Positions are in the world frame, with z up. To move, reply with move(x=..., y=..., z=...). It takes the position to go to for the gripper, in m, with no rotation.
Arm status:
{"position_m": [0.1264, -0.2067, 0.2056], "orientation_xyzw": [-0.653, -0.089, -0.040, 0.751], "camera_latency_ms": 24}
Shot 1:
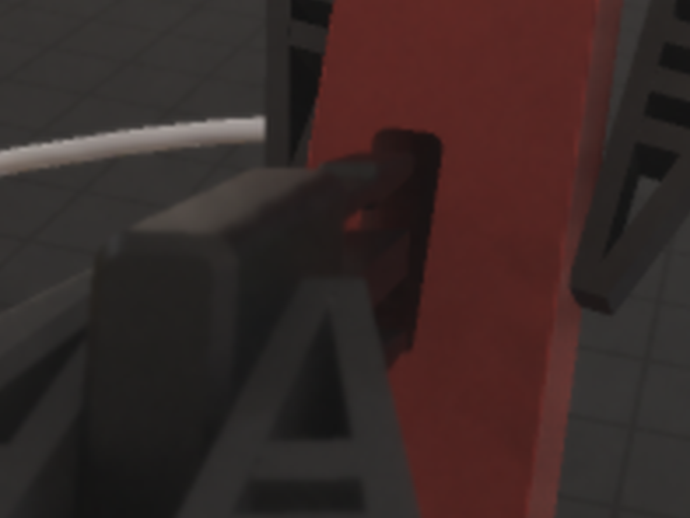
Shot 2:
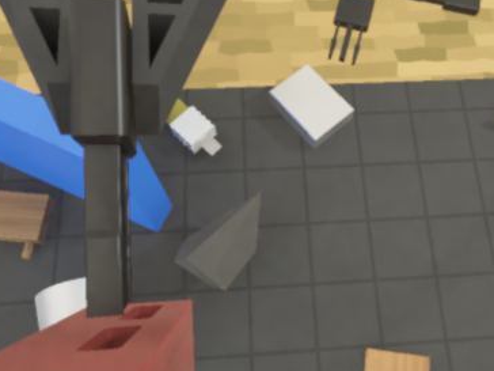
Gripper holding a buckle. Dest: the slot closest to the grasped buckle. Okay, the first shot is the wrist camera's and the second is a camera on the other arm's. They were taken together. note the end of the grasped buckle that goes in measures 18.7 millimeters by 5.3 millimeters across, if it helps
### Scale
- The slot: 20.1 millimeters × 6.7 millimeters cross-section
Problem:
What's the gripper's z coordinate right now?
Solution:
0.2056
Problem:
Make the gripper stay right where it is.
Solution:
move(x=0.1264, y=-0.2067, z=0.2056)
